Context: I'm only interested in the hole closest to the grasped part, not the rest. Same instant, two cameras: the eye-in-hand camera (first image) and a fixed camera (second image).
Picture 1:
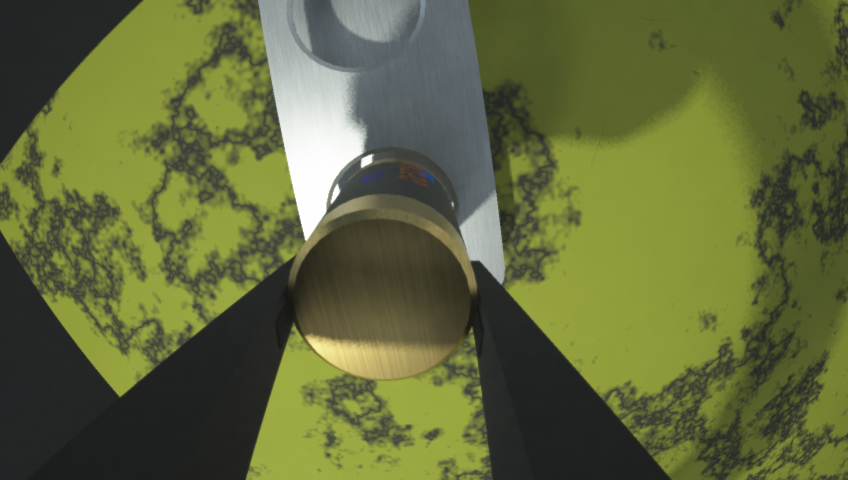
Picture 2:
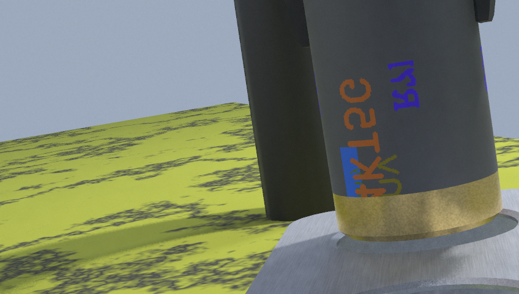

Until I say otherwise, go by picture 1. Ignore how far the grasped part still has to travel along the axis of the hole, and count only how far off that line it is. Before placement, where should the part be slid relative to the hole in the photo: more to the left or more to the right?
It should be slid more to the left.
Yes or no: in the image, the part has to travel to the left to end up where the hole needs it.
Yes
